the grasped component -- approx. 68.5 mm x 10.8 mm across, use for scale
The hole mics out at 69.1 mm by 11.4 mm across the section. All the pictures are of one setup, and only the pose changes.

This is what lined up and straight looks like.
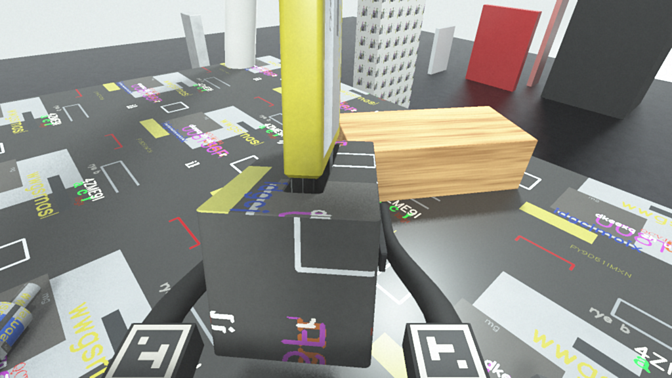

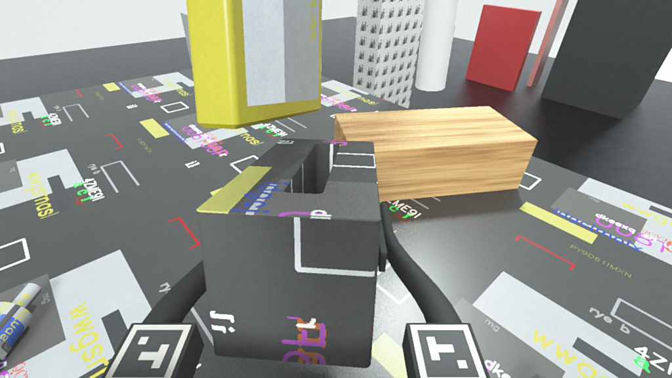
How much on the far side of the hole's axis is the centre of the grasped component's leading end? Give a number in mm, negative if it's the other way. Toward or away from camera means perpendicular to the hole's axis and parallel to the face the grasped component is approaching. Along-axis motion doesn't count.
-11.9
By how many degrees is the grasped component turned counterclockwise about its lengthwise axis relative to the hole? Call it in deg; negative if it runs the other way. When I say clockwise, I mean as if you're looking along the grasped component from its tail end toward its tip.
-9
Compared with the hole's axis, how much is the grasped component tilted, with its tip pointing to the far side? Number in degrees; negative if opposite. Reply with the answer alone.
-2
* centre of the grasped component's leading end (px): (276, 117)

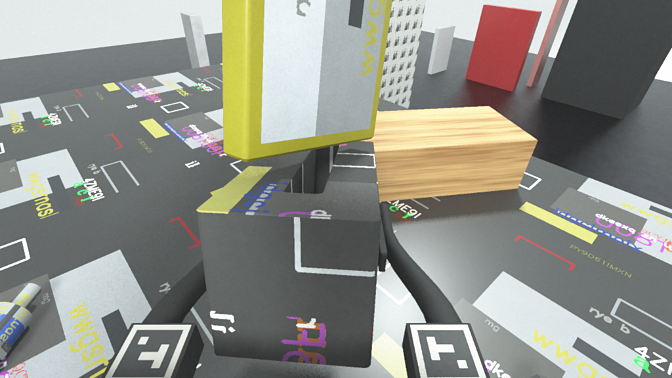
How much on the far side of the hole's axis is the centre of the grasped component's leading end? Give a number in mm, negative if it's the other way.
-4.0
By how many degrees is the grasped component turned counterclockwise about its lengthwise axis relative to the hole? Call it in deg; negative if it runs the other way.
-33
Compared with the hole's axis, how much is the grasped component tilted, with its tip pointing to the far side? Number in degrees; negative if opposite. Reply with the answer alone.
1
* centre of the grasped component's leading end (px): (312, 145)

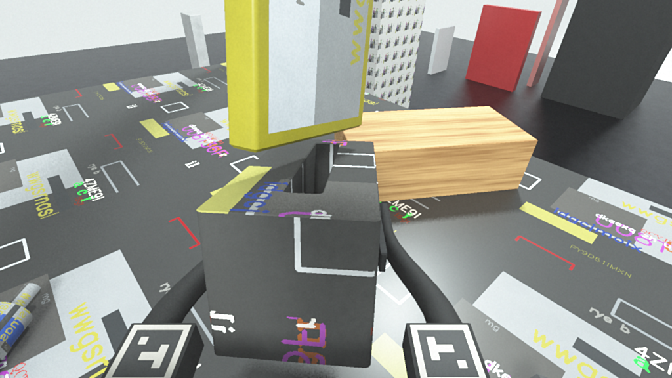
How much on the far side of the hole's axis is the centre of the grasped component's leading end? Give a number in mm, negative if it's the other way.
-1.1
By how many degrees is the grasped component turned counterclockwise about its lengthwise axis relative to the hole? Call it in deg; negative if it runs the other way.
-25
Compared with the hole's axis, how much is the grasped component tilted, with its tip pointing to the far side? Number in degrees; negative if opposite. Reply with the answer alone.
0
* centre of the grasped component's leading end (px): (309, 135)

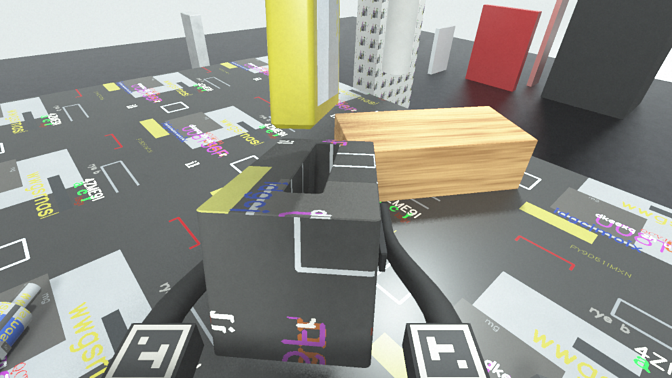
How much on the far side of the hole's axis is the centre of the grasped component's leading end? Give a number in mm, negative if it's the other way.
-9.3
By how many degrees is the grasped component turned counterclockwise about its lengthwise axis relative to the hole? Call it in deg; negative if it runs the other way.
-1
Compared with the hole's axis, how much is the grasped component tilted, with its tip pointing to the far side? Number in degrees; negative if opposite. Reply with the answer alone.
0
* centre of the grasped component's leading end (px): (314, 113)

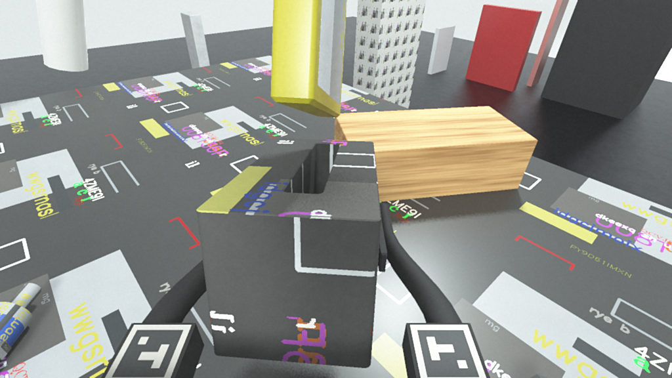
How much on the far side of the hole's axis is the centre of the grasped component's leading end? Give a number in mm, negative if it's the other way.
-7.3
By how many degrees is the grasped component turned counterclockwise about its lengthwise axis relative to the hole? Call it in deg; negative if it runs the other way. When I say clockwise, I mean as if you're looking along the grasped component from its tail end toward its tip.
-2
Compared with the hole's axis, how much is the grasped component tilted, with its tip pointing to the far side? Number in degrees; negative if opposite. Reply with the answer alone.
-10
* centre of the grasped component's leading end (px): (314, 111)

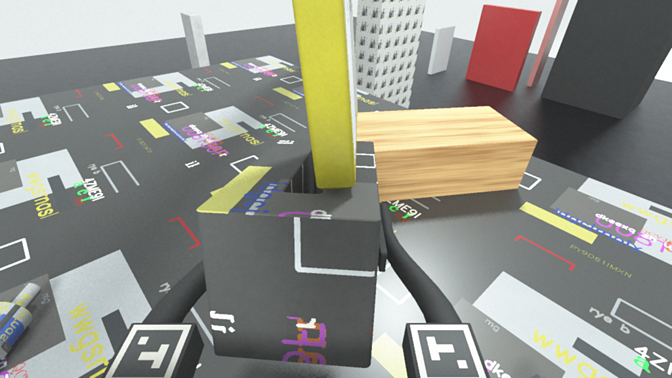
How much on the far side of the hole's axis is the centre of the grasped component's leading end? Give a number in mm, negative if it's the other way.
-3.6
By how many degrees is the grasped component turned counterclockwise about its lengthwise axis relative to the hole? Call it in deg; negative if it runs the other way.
1
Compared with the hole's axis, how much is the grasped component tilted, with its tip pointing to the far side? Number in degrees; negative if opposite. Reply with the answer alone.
12
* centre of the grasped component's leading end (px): (342, 141)

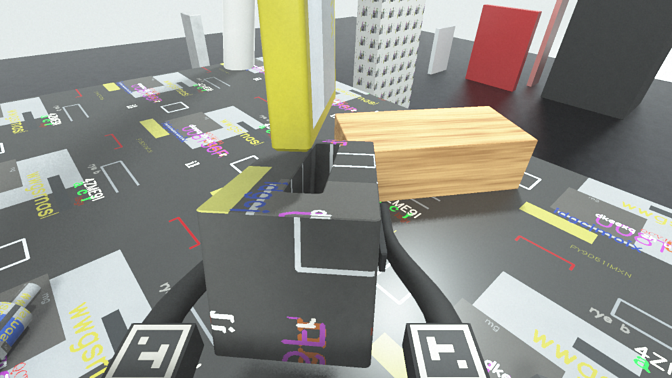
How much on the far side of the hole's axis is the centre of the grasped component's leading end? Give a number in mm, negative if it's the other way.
-2.0
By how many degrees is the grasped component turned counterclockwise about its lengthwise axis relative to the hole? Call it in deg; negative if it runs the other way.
-1
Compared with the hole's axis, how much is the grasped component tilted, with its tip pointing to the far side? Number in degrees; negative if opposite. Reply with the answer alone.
7
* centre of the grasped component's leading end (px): (311, 118)
